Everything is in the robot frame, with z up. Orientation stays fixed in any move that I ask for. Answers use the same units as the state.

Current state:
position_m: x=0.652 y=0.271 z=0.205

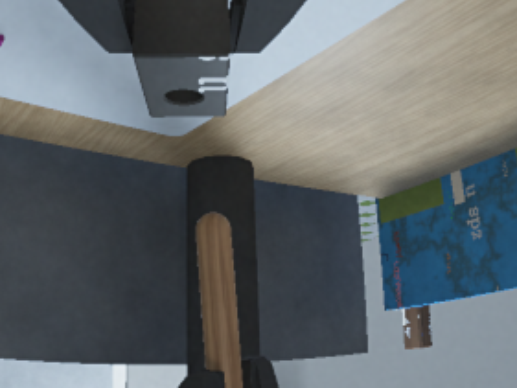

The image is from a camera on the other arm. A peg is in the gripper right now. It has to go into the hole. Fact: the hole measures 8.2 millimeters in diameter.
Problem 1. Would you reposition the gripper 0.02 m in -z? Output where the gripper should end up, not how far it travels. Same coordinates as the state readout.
x=0.652 y=0.271 z=0.185
